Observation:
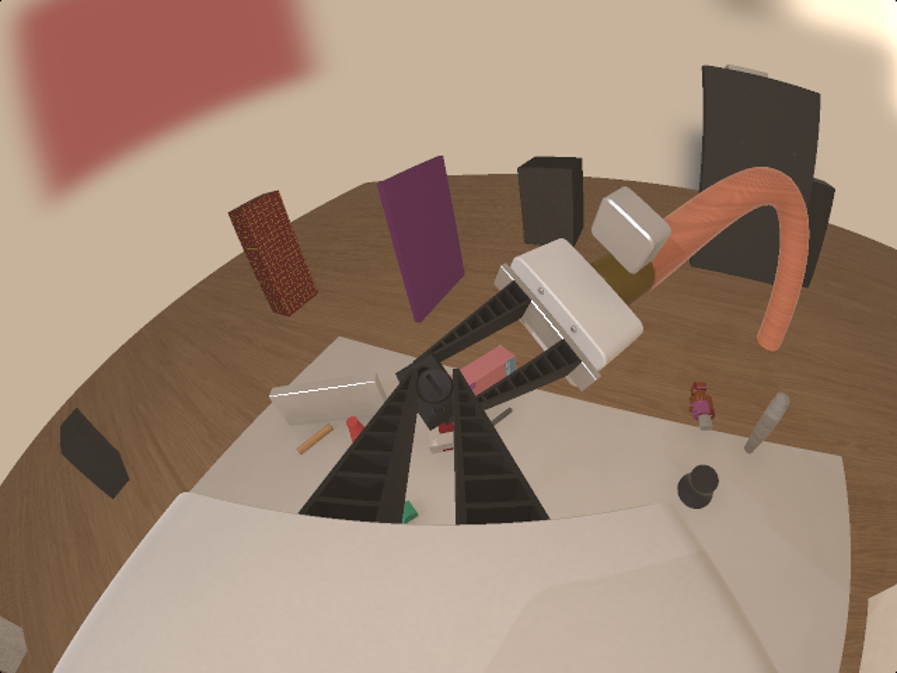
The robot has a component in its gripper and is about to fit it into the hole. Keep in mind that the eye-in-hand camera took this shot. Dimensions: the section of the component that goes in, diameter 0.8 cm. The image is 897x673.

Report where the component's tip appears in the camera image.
[438, 408]
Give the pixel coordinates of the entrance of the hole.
[424, 373]
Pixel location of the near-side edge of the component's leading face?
[439, 415]
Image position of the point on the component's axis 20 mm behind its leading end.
[436, 399]
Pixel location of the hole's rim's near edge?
[426, 380]
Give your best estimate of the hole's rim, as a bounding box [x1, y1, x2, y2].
[417, 366, 432, 381]
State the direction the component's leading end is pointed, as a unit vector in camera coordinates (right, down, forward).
[0.01, 0.41, 0.91]
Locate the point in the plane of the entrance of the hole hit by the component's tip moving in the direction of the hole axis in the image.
[438, 409]
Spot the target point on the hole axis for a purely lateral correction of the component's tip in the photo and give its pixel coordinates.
[424, 372]
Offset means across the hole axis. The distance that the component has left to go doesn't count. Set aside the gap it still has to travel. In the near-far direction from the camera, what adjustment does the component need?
Move it farther from the camera.
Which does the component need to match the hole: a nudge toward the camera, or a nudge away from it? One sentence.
It needs a nudge away from the camera.
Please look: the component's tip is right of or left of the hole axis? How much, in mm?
3.7 mm right
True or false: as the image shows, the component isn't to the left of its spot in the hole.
True
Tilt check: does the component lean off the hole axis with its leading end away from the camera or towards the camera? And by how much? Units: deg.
0°
